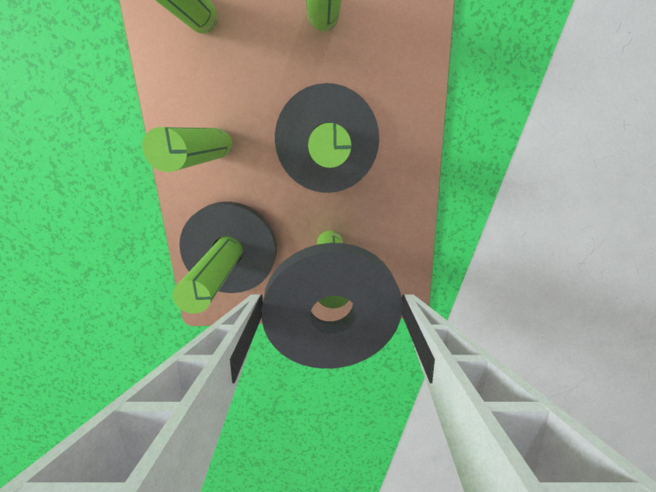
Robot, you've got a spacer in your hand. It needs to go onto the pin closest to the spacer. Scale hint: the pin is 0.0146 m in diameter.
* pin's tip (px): (333, 292)
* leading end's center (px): (331, 303)
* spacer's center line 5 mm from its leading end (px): (332, 311)
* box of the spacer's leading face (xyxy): [263, 242, 396, 355]
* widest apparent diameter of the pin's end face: 37 px
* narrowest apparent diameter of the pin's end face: 33 px
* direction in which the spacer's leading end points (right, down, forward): [-0.10, -0.41, 0.91]
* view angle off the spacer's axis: 34.9°
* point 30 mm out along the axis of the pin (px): (336, 337)
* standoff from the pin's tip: 5.0 mm
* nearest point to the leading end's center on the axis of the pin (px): (333, 298)
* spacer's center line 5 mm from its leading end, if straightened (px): (331, 310)
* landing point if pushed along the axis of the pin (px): (331, 297)

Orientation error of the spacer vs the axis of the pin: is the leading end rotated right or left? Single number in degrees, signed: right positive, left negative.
-3.5

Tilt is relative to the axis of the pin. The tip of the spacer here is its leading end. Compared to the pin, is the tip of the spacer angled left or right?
Left.

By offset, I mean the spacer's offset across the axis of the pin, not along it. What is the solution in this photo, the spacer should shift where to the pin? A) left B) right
B

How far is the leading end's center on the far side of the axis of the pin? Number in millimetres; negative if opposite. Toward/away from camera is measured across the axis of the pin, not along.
2.1

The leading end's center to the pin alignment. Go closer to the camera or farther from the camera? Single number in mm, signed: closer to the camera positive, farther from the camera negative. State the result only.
2.1

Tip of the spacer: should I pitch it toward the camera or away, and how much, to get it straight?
Away, 5.5°

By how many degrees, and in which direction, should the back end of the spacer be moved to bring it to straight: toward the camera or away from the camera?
5.5°, toward the camera
